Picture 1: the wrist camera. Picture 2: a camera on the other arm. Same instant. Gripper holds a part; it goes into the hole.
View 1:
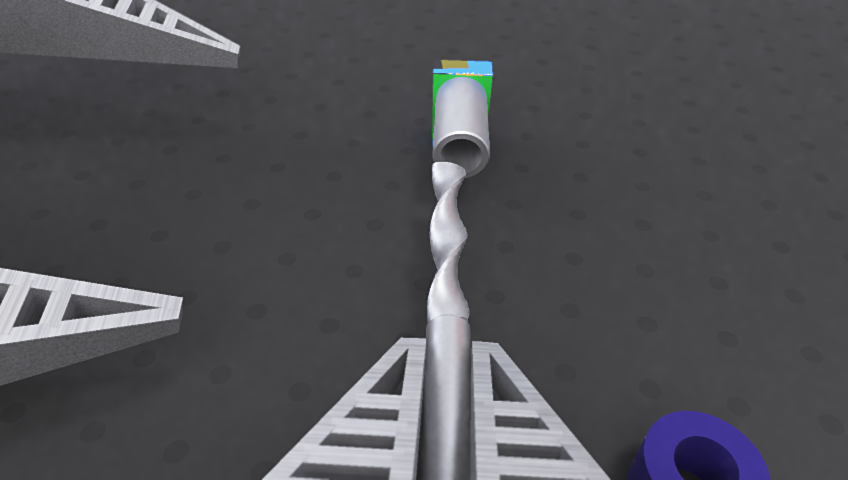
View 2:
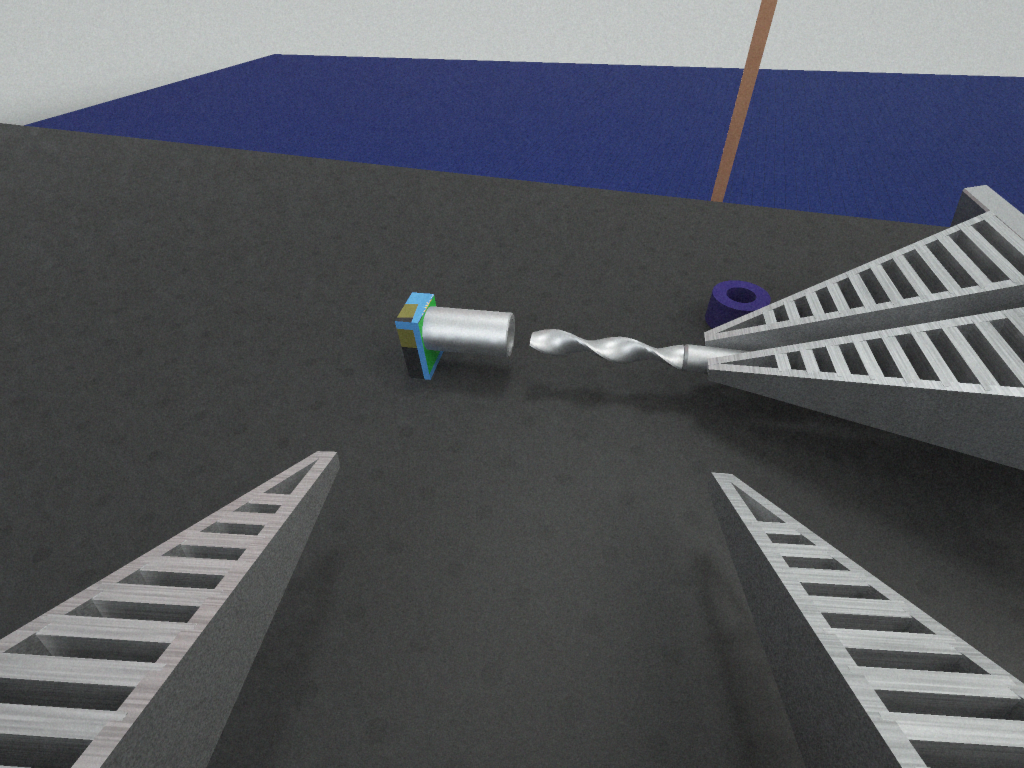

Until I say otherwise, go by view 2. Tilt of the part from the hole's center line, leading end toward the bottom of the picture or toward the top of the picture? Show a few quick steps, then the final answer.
Leading end at [531, 339]
30 mm back along its center line: [634, 351]
If it were straight, that would be at [635, 348]
The difference has a component of 2.9 px toward the bottom of the picture
At about 3.5 px/mm, that's 2.9 / 3.5 = 0.8 mm
Its tail end leans asin(0.8 / 30) = 2° that way, so its leading end points toward the top of the picture
Answer: Up

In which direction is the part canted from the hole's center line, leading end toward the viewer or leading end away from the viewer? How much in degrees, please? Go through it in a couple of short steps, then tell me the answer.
If it were straight, the part would be seen about 82° from end-on
It's seen about 85° from end-on
Its tail end leans 85 - 82 = 3° away from the viewer, so its leading end points toward the viewer
Answer: Toward, 3°

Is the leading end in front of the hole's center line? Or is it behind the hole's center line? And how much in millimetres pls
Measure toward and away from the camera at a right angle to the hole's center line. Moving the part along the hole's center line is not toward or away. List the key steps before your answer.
View 2: leading end at [531, 339], hole at [511, 335]
View 1: leading end at [449, 168], hole at [461, 156]
Let g be the gap along the axis, d the offset away from view 2's camera, and s the offset downward in view 2
s ≈ 0.7 mm
In view 2 it looks 6.1 mm out along the axis: 0.98 g + 0.18 d = 6.1
In view 1 it looks -2.7 mm across the axis (right is positive): 0.75 d - 0.67 s = -2.7
Solving: g = 6.8 mm, d = -3.0 mm
Answer: In front, 3.0 mm
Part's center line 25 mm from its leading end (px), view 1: [448, 249]
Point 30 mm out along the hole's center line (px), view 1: [460, 243]
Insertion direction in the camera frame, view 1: [0.04, -0.69, 0.73]
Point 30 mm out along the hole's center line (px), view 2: [611, 344]
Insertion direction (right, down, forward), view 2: [-0.98, -0.10, 0.17]
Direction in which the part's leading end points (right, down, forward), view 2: [-0.98, -0.13, 0.12]
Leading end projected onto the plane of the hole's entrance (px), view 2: [509, 337]
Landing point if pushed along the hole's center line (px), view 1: [449, 151]

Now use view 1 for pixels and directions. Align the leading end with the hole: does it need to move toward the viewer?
No

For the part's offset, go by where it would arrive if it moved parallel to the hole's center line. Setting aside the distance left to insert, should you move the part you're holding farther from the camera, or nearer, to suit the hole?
Farther

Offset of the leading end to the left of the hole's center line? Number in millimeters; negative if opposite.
2.7

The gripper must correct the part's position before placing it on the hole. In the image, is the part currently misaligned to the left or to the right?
To the left
